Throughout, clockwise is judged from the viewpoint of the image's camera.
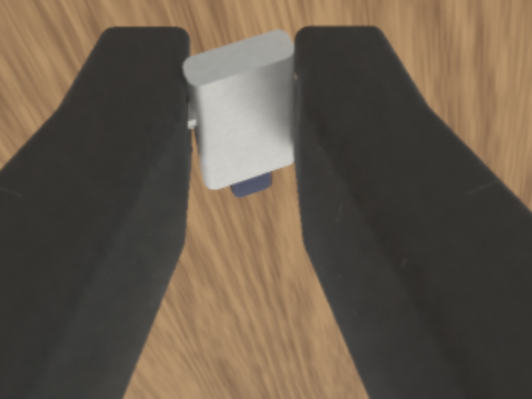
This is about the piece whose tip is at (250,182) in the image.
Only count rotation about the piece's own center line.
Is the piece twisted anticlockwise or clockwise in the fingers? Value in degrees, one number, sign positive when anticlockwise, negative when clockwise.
18.5
